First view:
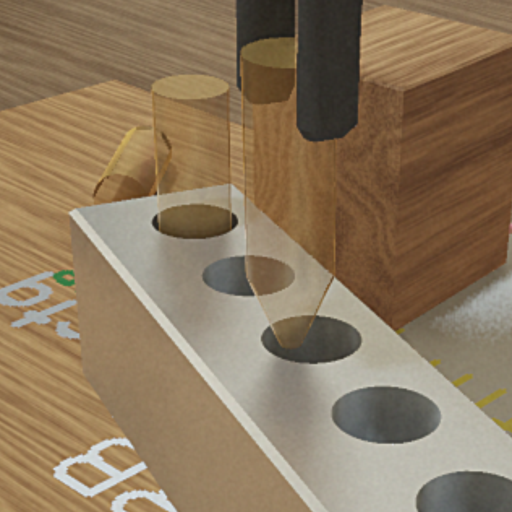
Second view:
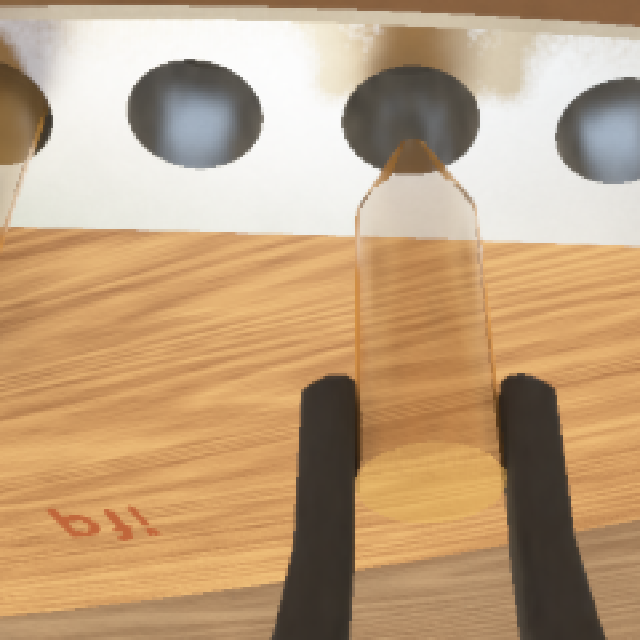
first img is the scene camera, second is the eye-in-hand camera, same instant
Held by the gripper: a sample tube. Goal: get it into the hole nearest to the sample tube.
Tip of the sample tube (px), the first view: x=290, y=343
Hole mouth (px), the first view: x=311, y=338
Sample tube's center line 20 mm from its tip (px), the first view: x=290, y=229
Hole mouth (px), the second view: x=411, y=122
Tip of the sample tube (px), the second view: x=412, y=149
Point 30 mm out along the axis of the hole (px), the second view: x=419, y=309
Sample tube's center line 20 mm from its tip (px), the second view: x=419, y=268
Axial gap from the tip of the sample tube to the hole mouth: 0 mm
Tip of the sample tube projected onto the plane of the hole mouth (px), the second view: x=412, y=148
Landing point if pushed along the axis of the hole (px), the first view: x=290, y=344

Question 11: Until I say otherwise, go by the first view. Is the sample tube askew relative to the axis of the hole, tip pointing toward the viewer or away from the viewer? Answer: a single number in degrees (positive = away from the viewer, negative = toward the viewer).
1

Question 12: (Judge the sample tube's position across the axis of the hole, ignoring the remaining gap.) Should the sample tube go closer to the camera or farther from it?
Farther

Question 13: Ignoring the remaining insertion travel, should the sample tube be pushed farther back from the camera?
Yes.

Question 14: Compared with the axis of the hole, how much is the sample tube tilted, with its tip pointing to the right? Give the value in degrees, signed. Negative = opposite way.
0

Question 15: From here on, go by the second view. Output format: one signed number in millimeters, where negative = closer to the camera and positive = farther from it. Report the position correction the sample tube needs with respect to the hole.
-4

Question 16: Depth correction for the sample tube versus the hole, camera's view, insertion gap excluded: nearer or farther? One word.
nearer
